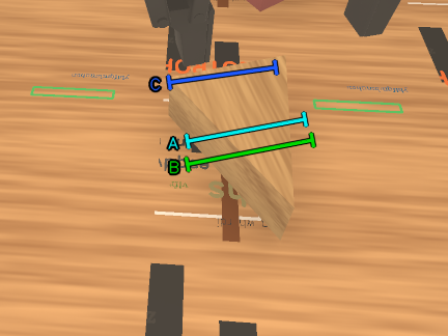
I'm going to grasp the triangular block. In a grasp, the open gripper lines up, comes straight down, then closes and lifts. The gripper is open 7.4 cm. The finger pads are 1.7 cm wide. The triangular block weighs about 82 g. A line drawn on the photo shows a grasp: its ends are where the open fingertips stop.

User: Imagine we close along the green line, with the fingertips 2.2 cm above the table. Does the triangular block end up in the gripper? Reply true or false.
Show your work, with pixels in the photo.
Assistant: Open fingertips: (187, 164) and (312, 140)
Way in: clear.
The fingers overlap it by 1.6 cm from their tips.
Width at the pads: 4.0 cm
Once gripped, the pads press on it about 20° from head-on.
Weight: about 82 g
Center of mass: (243, 125), 2.0 cm horizontally from the middle of where it's gripped
The pads can hold that.
Answer: true
